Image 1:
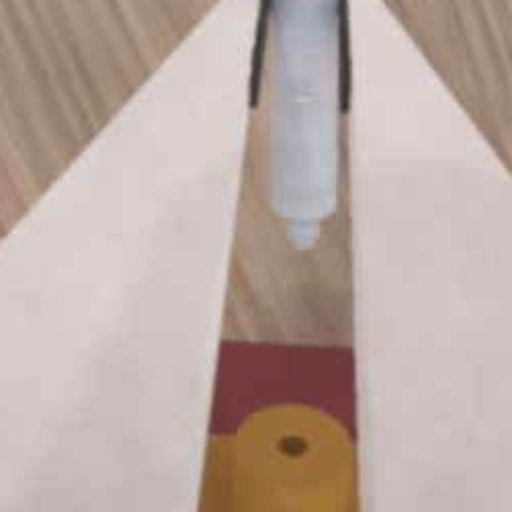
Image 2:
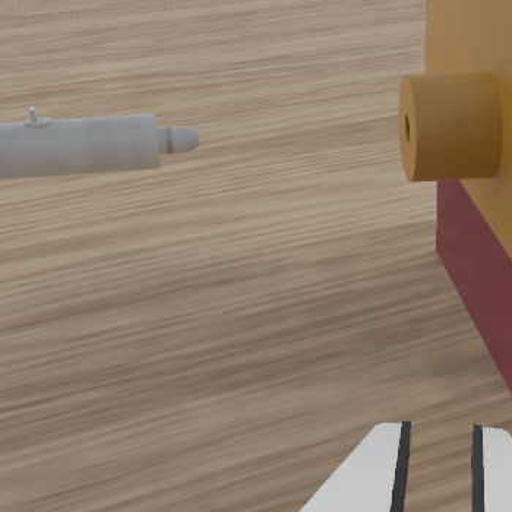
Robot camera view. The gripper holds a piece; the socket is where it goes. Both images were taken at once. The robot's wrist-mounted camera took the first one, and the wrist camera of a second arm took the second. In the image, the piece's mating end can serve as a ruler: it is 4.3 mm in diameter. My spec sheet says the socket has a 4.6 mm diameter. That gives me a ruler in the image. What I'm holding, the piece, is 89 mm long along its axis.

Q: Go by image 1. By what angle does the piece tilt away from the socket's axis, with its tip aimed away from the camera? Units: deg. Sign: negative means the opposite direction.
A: 0

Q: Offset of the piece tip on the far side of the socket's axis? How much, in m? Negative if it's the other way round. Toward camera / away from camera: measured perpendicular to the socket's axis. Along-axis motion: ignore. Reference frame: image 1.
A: 0.0000

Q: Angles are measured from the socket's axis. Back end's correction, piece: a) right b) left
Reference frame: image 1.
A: a

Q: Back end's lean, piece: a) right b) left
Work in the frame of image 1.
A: b
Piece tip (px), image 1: [303, 245]
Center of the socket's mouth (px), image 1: [293, 445]
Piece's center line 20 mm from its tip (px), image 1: [304, 117]
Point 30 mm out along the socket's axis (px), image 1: [302, 276]
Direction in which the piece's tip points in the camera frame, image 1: [0.01, 0.95, 0.33]
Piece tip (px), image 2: [198, 138]
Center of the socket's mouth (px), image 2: [407, 128]
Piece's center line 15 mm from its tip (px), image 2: [106, 144]
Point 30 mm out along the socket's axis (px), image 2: [229, 137]
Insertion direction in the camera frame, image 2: [0.99, -0.08, 0.15]
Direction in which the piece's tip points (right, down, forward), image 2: [0.98, -0.11, 0.18]
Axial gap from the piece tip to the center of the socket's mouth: 0.0351 m
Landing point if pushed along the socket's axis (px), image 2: [407, 128]
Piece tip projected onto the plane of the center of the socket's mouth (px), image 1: [293, 445]
